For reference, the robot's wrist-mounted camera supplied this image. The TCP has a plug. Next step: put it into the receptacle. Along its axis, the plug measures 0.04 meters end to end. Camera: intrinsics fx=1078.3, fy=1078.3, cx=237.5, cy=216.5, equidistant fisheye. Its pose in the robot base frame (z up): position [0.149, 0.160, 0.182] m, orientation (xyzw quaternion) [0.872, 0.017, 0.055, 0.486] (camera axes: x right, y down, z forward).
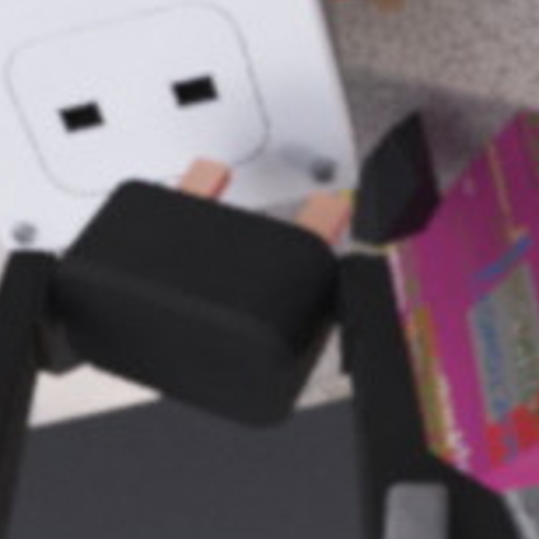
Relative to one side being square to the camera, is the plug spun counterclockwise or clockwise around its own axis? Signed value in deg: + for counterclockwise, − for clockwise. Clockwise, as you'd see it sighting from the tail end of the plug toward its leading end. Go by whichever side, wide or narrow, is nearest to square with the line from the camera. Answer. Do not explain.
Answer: 24

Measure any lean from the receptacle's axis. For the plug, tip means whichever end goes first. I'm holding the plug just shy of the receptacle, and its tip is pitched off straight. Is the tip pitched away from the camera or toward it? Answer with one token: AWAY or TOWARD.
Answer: TOWARD

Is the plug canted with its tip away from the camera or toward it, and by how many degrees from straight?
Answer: Tip toward the camera, 9°

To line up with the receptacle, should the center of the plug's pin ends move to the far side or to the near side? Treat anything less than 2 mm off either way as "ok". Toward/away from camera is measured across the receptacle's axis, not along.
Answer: ok

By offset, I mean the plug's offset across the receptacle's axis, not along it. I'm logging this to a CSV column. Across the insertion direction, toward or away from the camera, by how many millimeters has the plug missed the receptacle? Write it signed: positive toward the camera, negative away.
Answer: -1.4

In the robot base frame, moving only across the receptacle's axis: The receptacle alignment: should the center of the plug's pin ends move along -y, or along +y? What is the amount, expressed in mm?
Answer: +y, 1.1 mm

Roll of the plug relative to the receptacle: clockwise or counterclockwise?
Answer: clockwise

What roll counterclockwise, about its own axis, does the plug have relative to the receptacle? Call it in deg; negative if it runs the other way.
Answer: -15

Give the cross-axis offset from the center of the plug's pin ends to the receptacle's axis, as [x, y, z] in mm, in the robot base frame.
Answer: [-24.8, 1.1, -3.6]

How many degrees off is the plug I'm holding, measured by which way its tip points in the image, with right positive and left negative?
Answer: 23°

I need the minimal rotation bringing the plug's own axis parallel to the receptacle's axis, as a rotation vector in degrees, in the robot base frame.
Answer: [-8, 22, -9]

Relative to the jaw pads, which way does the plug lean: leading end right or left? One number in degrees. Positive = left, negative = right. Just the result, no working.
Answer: -24
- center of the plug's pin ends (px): (273, 184)
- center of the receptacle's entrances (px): (137, 104)
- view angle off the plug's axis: 47 deg
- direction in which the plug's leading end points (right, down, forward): [0.42, -0.64, 0.65]
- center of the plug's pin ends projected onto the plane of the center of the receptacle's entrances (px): (272, 121)
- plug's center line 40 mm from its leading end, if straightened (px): (275, 350)
